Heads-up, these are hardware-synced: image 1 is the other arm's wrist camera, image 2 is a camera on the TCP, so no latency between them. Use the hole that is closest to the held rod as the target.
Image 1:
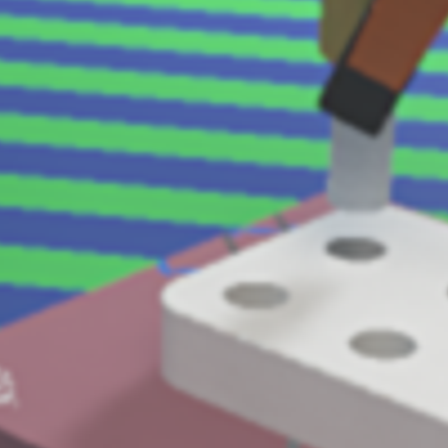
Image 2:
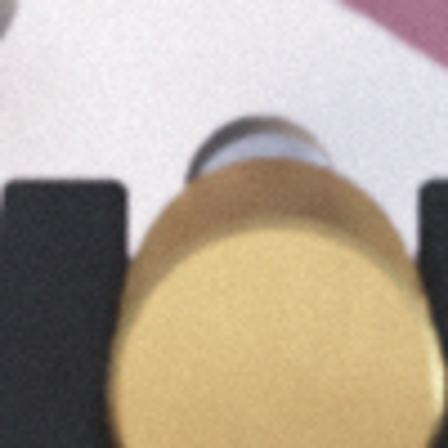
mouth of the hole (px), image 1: [355, 249]
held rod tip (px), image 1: [358, 200]
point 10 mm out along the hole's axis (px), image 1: [358, 192]
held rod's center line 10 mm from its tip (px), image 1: [362, 143]
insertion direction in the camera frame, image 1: [-0.05, 0.89, 0.45]
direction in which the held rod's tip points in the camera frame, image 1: [-0.06, 0.87, 0.49]
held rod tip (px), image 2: [268, 218]
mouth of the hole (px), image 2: [260, 195]
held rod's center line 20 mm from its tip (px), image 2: [271, 288]
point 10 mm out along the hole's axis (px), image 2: [269, 221]
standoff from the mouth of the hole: 8.6 mm
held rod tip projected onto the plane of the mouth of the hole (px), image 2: [260, 195]
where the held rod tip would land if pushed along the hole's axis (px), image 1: [355, 249]
